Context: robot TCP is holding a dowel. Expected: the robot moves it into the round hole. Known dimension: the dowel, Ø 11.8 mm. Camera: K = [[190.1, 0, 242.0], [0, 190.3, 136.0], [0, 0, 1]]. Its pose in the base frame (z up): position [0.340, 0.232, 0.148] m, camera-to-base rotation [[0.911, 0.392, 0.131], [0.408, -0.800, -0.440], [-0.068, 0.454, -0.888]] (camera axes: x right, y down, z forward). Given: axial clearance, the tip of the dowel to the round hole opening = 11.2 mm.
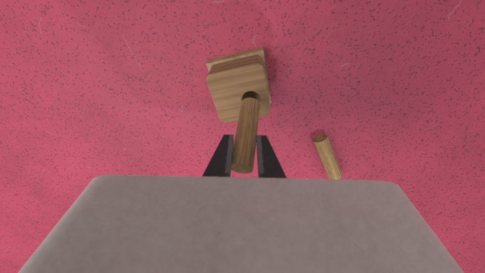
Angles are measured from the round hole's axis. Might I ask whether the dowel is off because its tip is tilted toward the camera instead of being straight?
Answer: Yes
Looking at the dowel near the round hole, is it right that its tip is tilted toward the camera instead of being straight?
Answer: Yes
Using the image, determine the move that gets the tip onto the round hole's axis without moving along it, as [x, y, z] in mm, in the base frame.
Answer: [1.3, -2.2, -0.5]
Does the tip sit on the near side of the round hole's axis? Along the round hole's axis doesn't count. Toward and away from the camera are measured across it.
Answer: Yes
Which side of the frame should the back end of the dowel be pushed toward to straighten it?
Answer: Right
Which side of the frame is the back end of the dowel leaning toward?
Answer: Left
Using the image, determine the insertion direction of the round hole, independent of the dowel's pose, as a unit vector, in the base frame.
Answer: [-0.12, 0.16, -0.98]
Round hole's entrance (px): [250, 99]
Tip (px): [250, 104]
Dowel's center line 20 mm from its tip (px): [246, 131]
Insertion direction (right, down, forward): [0.02, -0.62, 0.78]
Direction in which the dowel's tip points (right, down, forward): [0.13, -0.84, 0.53]
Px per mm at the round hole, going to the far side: 1.3
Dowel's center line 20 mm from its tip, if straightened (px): [251, 122]
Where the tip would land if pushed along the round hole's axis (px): [250, 96]
